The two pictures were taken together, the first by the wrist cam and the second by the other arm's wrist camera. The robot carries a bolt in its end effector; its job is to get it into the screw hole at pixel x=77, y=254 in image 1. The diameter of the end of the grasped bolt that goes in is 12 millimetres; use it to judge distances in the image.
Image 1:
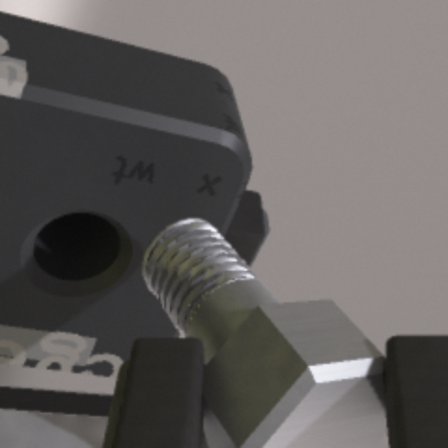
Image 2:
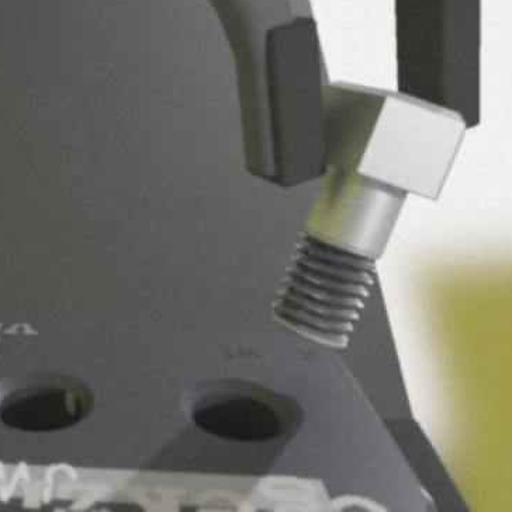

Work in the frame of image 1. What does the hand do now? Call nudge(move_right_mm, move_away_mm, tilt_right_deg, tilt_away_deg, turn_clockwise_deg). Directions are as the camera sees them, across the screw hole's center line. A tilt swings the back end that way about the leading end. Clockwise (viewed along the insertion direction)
nudge(-14.0, 4.4, -20, 1, 0)
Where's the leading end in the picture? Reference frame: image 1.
(179, 253)
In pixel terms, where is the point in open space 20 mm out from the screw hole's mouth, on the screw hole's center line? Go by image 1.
(76, 361)
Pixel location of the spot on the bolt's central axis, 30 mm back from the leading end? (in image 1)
(294, 401)
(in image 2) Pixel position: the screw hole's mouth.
(236, 407)
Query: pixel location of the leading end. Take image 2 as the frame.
(306, 330)
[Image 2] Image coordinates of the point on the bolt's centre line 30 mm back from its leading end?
(382, 142)
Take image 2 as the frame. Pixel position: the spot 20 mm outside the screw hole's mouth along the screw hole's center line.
(246, 275)
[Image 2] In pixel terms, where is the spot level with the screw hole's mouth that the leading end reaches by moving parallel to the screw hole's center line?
(301, 376)
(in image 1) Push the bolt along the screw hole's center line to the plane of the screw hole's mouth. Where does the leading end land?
(174, 218)
